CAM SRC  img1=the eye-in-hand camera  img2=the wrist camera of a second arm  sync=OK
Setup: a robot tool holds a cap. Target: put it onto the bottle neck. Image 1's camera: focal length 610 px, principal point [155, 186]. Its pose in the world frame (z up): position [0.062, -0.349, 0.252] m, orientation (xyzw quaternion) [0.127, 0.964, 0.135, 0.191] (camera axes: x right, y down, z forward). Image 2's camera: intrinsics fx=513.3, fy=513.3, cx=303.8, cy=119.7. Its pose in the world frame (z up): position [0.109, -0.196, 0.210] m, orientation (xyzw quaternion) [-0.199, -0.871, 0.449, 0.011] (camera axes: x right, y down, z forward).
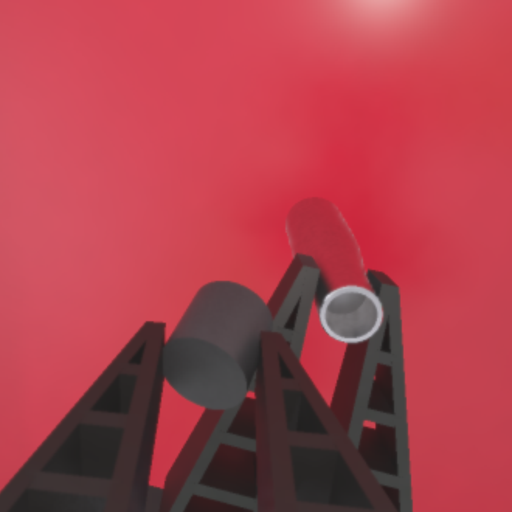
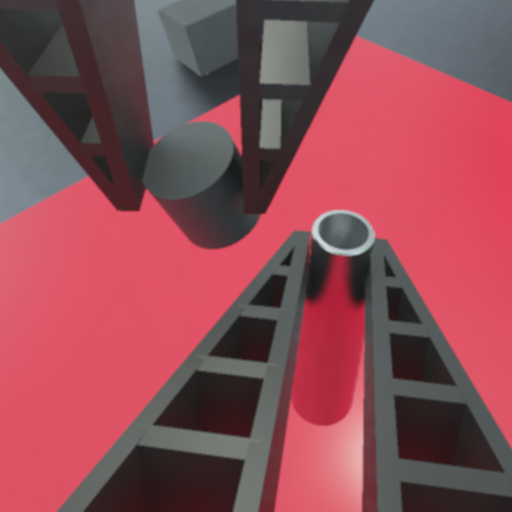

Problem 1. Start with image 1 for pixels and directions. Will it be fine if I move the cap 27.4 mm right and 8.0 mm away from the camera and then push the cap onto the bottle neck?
Not yet. Tilt the cap's tail end 21 degrees right and 10 degrees towards the camera, pivoting on its leading end. Then make that move, and guide it straight on.
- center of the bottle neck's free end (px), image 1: [351, 315]
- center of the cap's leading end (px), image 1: [232, 314]
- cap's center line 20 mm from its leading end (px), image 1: [202, 372]
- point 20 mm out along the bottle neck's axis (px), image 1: [369, 359]
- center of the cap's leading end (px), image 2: [223, 211]
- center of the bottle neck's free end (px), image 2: [343, 230]
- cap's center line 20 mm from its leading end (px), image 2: [188, 159]
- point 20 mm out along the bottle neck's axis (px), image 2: [352, 164]
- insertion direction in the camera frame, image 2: [-0.06, 0.84, 0.54]
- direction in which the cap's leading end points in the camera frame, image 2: [0.24, 0.65, 0.72]
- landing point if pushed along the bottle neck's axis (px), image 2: [223, 227]
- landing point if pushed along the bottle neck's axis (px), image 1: [232, 304]
